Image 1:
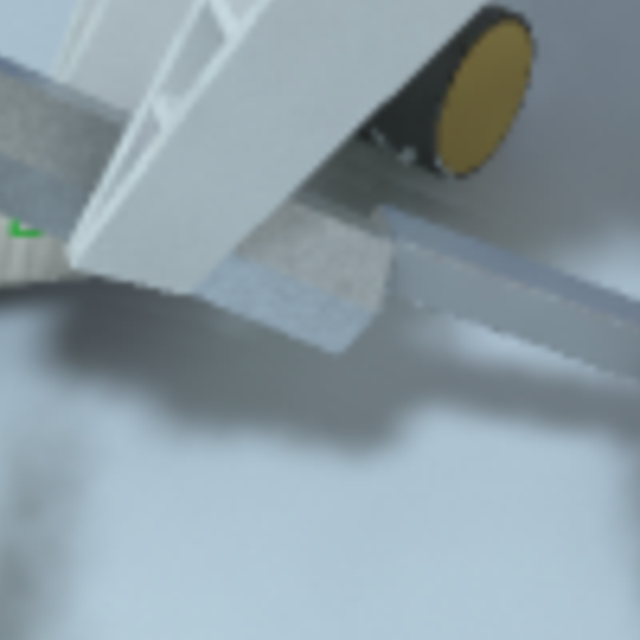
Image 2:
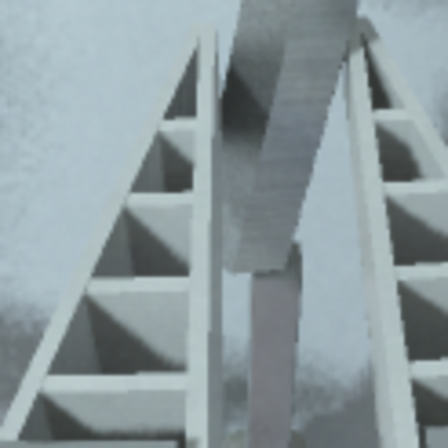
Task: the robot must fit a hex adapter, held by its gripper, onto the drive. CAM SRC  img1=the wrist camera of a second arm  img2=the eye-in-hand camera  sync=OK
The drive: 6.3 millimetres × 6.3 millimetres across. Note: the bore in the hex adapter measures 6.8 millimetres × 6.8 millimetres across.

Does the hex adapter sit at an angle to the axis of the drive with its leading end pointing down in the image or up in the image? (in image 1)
down
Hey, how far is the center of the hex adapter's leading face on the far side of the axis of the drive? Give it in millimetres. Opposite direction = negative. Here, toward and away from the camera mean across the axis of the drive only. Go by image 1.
-2
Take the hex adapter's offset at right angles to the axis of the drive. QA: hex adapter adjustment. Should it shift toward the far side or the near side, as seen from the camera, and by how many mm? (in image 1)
Far side, 2 mm
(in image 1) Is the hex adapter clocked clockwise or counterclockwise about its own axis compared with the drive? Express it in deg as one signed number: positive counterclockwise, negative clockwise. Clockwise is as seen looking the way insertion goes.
16
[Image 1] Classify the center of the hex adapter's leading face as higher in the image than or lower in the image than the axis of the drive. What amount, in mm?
lower, 5 mm
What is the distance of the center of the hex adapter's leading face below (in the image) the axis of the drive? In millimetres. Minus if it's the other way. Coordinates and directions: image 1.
5
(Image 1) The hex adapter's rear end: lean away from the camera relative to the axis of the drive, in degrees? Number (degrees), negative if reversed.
7
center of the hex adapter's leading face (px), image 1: (359, 288)
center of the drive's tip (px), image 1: (372, 244)
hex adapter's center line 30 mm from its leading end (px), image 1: (94, 174)
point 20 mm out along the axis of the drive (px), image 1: (206, 184)
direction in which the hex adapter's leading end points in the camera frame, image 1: [0.84, 0.43, 0.35]
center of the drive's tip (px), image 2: (276, 260)
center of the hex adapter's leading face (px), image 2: (244, 237)
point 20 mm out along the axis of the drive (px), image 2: (282, 148)
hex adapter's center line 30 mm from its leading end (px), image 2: (287, 61)
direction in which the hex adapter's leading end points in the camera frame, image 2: [-0.22, 0.82, 0.53]
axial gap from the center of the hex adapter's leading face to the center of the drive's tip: 1 mm
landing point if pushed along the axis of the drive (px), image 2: (244, 243)
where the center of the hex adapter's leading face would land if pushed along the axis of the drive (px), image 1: (368, 291)
